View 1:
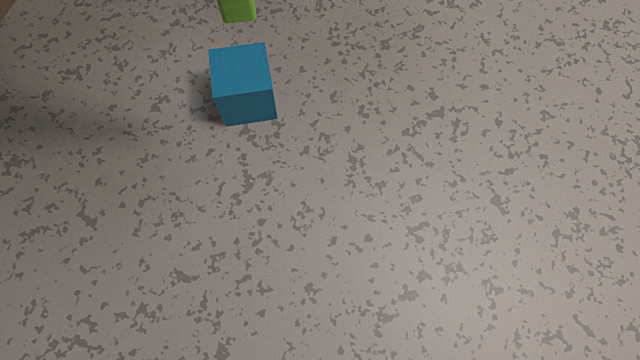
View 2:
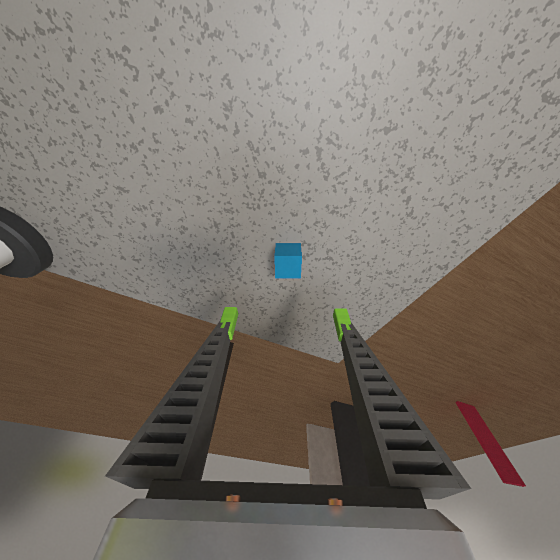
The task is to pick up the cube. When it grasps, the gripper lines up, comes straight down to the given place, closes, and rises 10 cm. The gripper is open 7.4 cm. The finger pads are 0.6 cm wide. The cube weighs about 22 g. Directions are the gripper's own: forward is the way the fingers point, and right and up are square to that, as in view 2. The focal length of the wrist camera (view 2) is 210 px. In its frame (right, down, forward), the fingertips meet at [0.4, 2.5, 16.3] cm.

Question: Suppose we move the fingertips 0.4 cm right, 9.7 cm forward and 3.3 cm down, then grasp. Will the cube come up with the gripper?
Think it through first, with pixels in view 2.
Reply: Open fingertips: [258, 272] and [318, 273]
Their height above the table: 0.7 cm
Way in: clear.
Between the pads: nothing. They close 0.5 cm to the side of it.
Answer: No.
